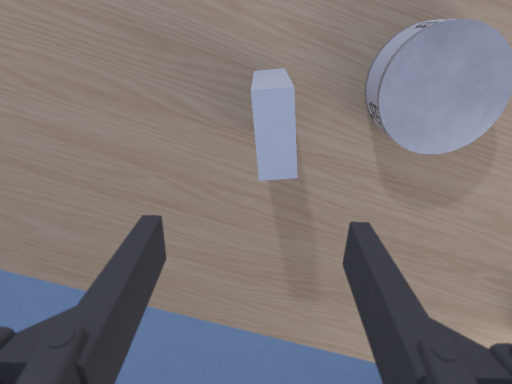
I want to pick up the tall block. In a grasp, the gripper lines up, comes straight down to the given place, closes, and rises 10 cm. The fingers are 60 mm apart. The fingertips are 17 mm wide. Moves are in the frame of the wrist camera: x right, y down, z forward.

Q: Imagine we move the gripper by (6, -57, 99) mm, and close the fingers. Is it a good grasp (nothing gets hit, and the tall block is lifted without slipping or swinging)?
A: Yes
